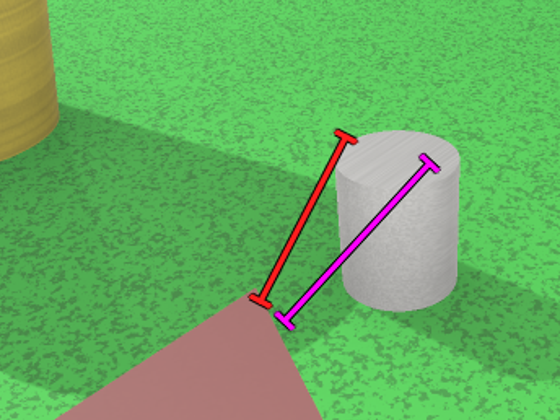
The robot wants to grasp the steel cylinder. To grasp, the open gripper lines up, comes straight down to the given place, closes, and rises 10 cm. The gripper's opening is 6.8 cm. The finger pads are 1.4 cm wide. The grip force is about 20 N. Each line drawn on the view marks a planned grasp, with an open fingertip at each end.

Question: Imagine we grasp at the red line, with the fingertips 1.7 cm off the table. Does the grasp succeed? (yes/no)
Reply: no
